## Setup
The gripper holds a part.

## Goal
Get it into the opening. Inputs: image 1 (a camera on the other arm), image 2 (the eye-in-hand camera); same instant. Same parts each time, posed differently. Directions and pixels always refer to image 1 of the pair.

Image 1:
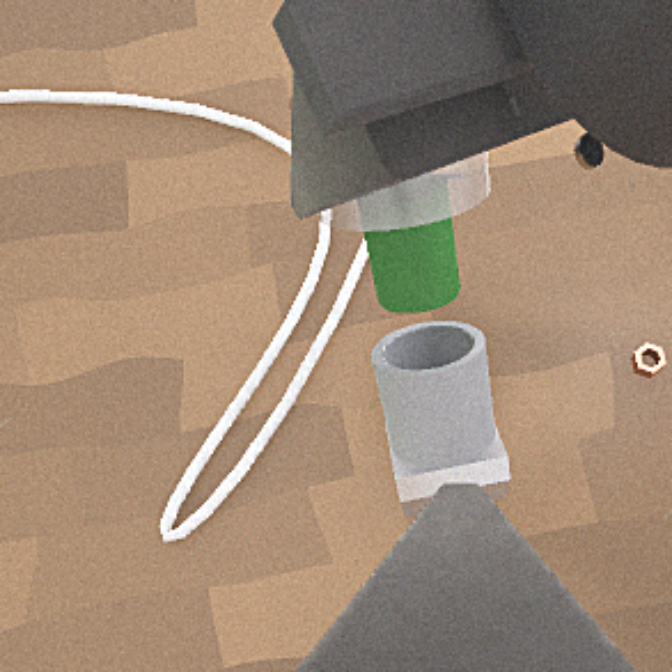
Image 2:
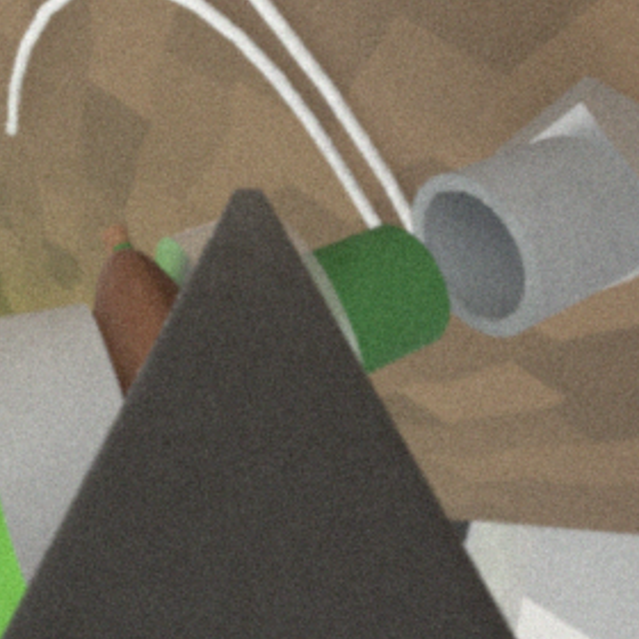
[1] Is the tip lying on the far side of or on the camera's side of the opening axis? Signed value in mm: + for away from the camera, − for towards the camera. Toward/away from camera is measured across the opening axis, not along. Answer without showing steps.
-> 0

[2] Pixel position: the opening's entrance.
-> (427, 346)

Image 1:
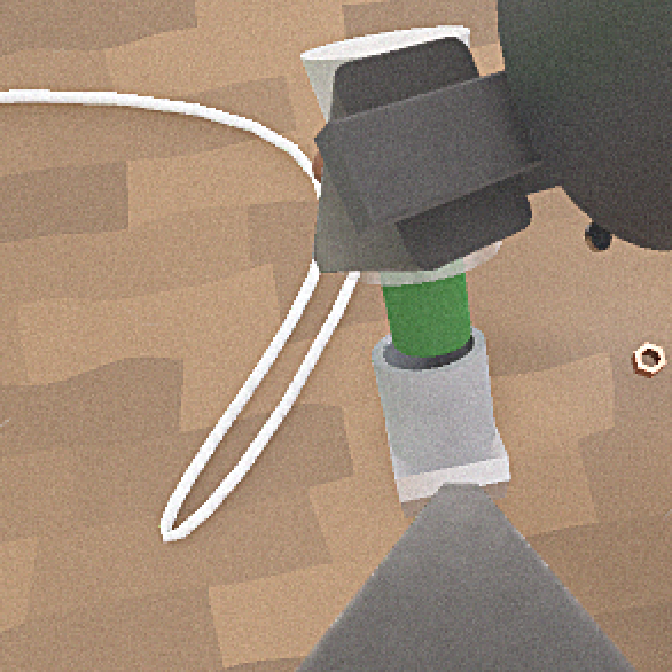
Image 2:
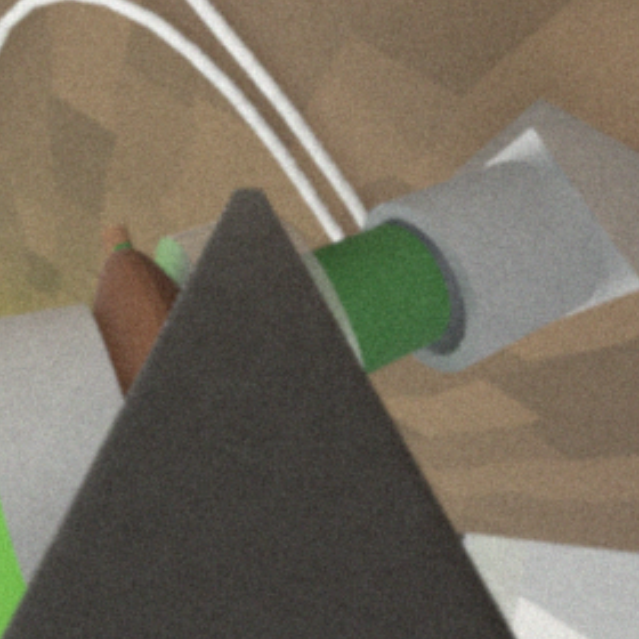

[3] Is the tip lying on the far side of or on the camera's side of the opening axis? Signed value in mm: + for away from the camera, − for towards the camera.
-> 1

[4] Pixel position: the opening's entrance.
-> (427, 346)
